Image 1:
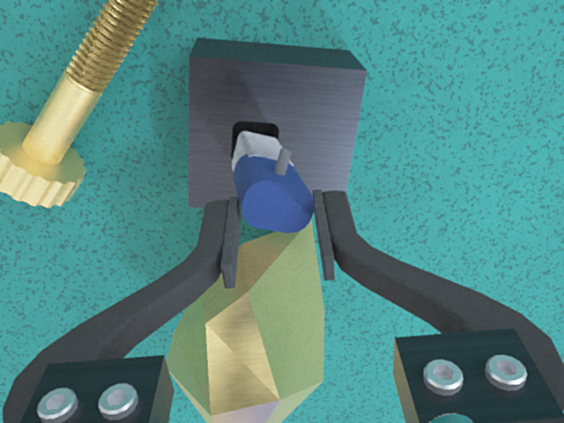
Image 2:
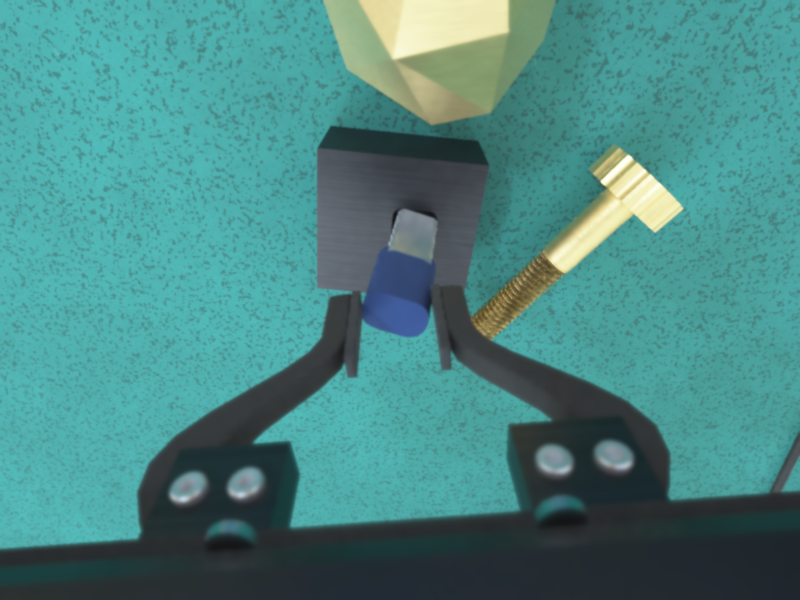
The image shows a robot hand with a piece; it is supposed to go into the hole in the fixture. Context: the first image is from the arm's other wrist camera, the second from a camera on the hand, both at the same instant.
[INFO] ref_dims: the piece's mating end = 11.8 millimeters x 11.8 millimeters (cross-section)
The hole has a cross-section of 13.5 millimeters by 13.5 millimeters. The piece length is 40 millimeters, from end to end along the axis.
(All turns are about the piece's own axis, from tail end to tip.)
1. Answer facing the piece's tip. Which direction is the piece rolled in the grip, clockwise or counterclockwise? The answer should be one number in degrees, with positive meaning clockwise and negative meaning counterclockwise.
-20.5
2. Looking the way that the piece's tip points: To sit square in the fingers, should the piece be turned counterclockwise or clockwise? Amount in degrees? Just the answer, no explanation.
counterclockwise, 20.5°
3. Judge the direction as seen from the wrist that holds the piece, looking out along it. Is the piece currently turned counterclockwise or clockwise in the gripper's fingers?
clockwise
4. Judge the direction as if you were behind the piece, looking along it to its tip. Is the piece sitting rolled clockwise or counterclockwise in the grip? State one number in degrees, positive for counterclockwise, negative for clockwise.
-20.5
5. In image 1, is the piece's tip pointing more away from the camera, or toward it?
away
